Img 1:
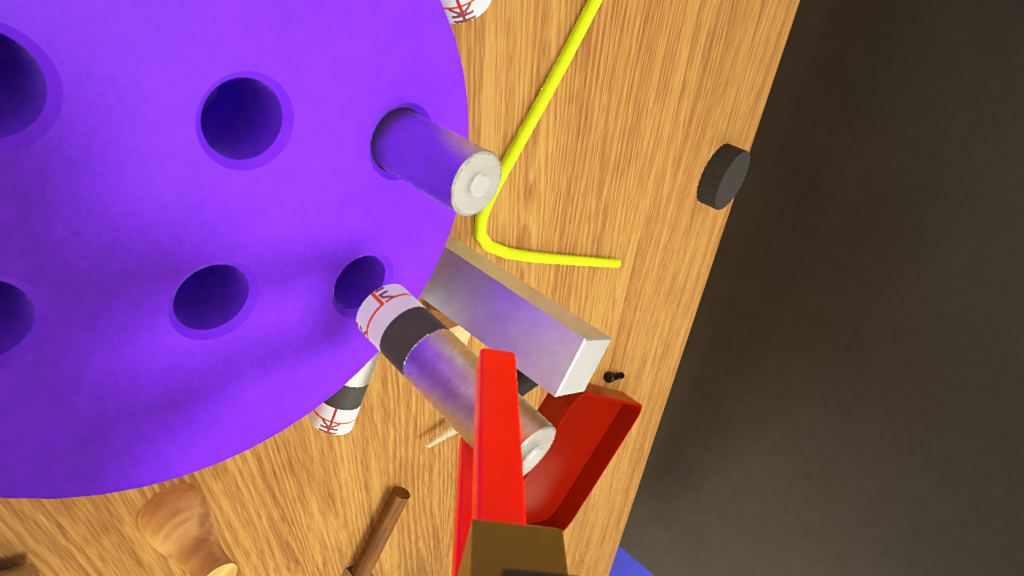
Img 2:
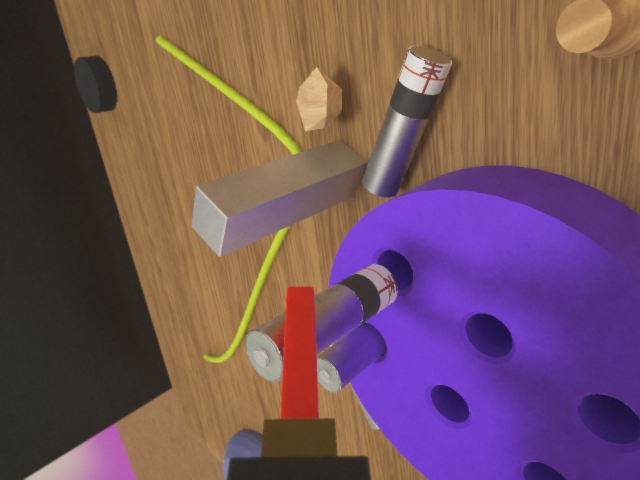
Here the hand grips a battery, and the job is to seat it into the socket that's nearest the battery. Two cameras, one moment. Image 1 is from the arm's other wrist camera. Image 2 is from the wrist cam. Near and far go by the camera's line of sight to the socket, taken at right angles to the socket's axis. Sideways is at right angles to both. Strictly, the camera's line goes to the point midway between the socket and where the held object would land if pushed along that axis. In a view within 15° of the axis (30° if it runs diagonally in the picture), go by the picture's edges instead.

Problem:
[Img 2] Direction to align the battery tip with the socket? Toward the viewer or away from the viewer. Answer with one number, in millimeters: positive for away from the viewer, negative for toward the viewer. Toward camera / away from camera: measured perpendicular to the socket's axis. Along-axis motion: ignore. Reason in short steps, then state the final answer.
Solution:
Img 2: tip at [379, 284], socket at [392, 272]
Img 1: tip at [381, 308], socket at [363, 285]
Let g be the gap along the axis, d the offset away from img 2's camera, and s the offset downward in img 2
s ≈ 1.4 mm
In img 2 it looks 7.3 mm out along the axis: 0.71 g + 0.71 d = 7.3
In img 1 it looks 2.1 mm across the axis (down is positive): -0.99 d + 0.1 s = 2.1
Solving: g = 12.3 mm, d = -2.0 mm
Answer: +2.0

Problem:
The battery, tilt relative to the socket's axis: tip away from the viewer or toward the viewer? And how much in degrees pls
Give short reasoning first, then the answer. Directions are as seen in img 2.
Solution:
If it were straight, the battery would be seen about 47° from end-on
It's seen about 42° from end-on
Its tail end leans 47 - 42 = 5° toward the viewer, so its tip points away from the viewer
Answer: 5° away
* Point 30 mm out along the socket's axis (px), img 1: [425, 334]
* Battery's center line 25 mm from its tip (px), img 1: [432, 358]
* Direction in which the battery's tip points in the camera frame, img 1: [-0.68, -0.55, 0.49]
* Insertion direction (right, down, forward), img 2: [0.69, -0.35, 0.64]
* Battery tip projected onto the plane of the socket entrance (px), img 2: [396, 272]
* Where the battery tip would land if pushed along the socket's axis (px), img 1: [357, 289]
